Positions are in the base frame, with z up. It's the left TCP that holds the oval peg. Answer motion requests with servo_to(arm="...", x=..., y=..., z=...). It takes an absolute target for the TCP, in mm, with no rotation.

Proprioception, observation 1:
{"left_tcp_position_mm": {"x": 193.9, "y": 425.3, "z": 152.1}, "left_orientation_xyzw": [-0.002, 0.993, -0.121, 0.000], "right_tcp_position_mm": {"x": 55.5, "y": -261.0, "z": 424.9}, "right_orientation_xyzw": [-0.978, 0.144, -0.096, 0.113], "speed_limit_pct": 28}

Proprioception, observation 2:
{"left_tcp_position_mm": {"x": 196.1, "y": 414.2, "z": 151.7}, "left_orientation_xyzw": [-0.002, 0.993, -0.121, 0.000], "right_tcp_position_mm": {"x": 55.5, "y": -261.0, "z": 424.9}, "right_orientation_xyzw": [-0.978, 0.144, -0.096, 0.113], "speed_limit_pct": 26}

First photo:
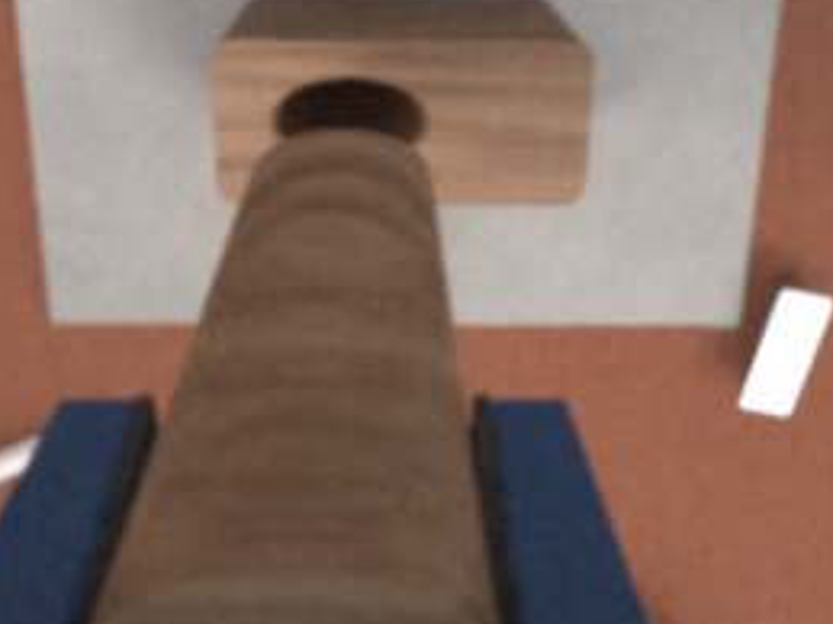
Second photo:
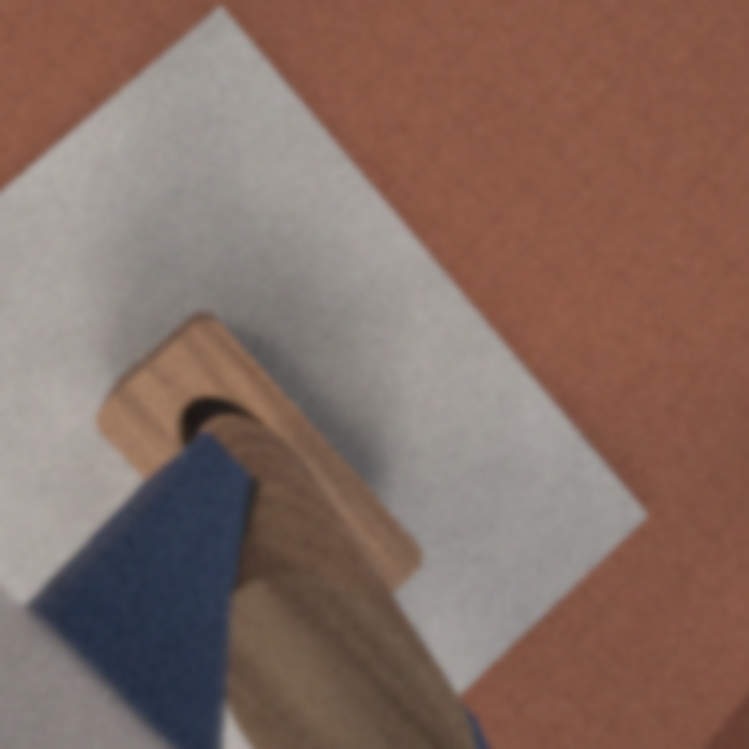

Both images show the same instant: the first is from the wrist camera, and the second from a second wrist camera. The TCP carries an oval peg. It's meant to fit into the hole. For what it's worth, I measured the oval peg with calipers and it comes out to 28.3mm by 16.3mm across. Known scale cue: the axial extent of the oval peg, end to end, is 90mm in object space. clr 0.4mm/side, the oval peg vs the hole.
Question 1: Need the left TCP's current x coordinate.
196.1
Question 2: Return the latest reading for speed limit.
26%
